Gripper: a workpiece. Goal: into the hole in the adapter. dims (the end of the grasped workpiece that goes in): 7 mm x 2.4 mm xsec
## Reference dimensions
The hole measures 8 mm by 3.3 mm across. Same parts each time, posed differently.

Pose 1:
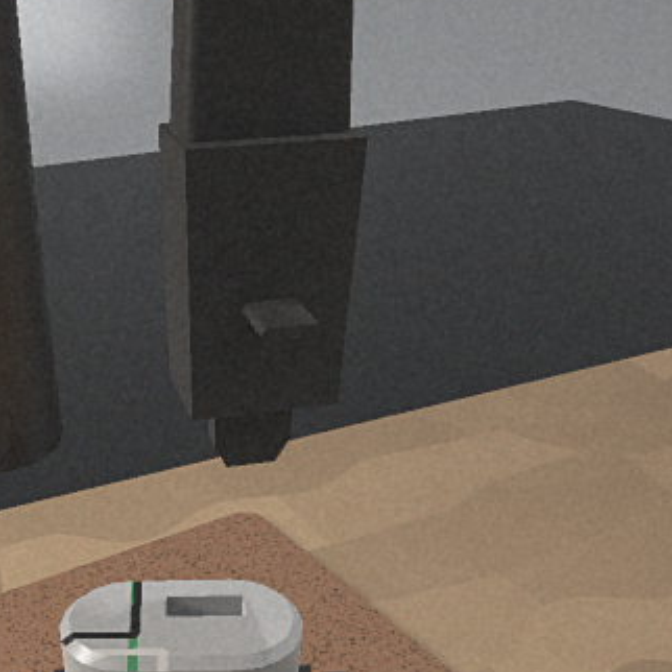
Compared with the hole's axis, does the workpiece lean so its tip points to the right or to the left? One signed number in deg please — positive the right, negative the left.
0
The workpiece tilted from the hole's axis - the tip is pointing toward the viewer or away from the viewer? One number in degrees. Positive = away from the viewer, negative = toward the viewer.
0

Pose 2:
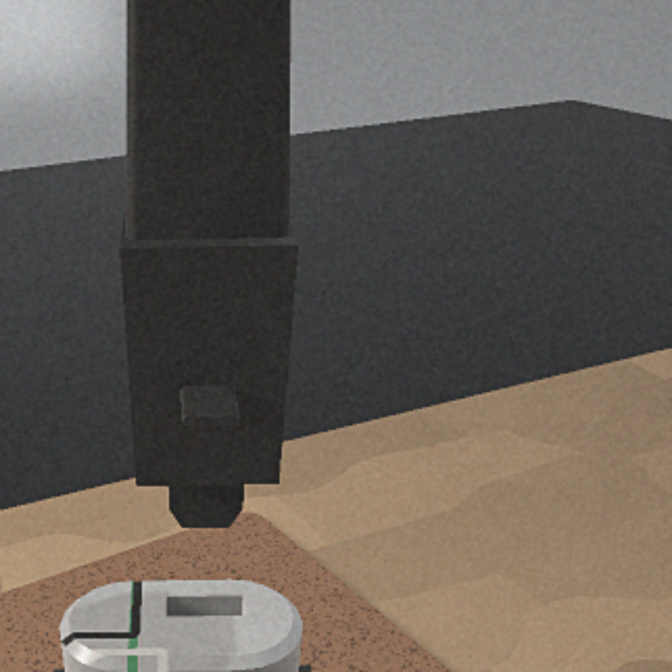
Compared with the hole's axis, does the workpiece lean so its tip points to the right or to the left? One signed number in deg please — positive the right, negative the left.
0
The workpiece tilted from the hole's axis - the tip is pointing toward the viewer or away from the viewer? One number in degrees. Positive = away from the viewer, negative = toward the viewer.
0

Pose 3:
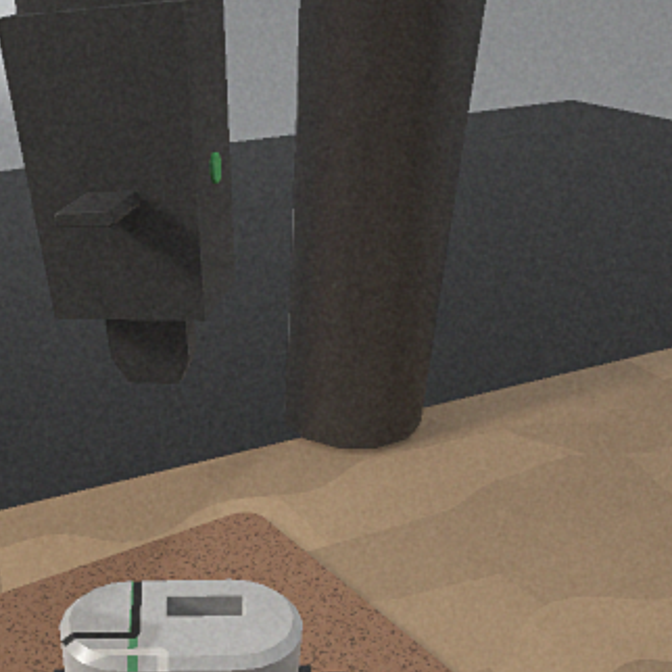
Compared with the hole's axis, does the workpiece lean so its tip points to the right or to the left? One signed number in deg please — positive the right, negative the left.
5
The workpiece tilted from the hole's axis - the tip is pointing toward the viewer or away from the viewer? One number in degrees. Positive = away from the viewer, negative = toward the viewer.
-1

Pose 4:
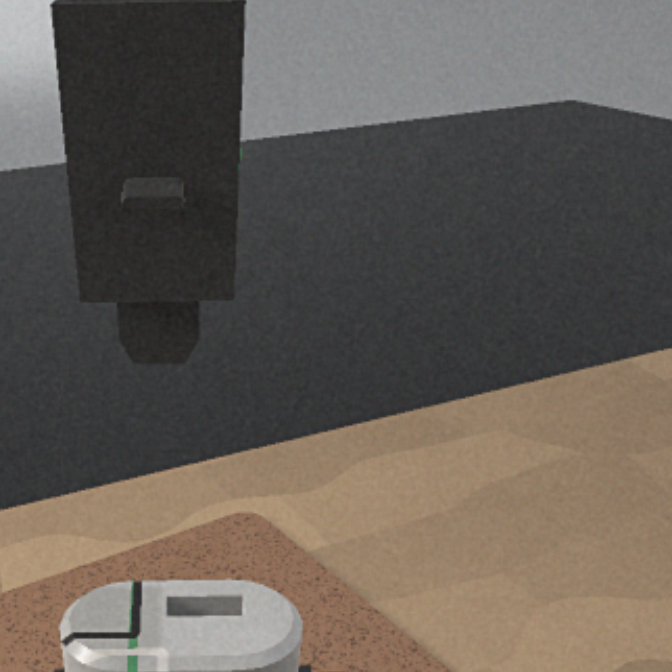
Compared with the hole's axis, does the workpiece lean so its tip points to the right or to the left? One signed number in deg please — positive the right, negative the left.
0
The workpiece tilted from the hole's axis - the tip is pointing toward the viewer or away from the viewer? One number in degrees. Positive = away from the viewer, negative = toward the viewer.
0
